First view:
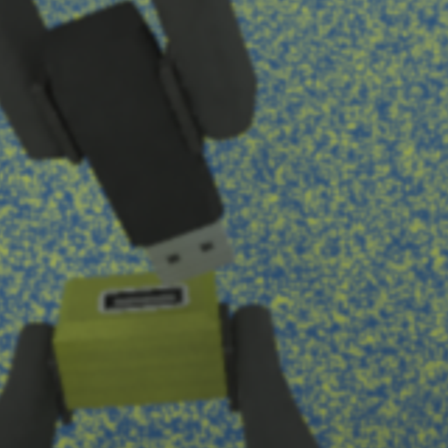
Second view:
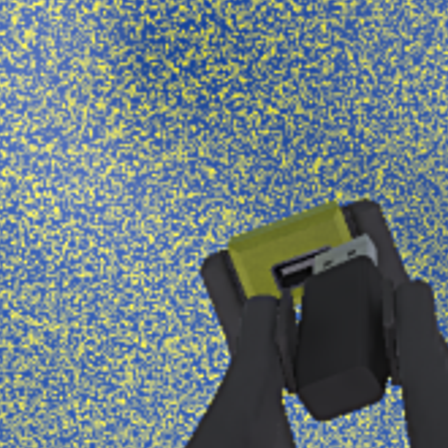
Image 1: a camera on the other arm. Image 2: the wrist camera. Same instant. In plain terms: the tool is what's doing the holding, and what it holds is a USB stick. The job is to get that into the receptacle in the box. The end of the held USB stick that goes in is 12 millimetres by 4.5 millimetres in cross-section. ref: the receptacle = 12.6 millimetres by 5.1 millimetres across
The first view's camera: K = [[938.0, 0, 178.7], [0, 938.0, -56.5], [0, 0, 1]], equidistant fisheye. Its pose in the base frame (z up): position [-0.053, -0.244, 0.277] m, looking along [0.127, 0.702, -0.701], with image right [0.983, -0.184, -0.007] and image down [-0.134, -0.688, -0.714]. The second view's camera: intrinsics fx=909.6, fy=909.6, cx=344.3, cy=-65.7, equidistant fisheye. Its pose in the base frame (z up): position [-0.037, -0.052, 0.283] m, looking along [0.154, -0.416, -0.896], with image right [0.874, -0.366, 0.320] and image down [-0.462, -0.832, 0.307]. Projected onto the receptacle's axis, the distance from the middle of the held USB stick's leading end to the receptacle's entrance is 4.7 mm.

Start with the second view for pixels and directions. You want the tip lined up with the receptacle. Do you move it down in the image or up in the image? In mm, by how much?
down, 4.1 mm
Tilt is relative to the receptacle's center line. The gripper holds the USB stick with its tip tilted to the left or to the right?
The tip is tilted to the right.
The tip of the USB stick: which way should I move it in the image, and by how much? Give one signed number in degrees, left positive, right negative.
5°
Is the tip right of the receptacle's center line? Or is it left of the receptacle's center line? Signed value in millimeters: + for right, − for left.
8.0
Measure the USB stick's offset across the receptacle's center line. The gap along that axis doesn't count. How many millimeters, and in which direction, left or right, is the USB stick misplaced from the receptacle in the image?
8.0 mm, right
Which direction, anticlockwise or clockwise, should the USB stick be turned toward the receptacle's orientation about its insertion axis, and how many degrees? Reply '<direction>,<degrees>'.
clockwise,7
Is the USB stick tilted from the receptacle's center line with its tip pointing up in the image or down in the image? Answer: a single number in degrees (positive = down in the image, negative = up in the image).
-21
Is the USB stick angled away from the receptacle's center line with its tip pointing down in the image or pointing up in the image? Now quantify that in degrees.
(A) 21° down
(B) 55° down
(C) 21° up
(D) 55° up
C
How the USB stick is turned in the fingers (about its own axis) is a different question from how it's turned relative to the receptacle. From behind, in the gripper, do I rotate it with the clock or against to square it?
with
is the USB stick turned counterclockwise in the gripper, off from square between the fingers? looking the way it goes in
yes
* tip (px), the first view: (197, 265)
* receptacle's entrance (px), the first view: (143, 298)
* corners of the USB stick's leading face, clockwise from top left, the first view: (158, 267), (230, 241), (237, 262), (164, 288)
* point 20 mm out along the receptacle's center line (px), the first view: (127, 187)
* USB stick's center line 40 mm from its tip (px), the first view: (109, 74)
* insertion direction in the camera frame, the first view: [0.11, 0.97, 0.20]
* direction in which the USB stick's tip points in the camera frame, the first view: [0.30, 0.82, 0.49]
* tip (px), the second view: (345, 252)
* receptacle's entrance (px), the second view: (305, 269)
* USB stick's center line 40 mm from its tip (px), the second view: (341, 368)
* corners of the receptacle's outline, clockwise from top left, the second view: (272, 268), (329, 247), (338, 269), (281, 290)
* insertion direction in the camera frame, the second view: [-0.07, 0.20, 0.98]
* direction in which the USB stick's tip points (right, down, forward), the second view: [0.02, -0.17, 0.99]
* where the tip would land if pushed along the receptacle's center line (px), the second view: (344, 249)
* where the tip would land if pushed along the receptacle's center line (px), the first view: (200, 290)
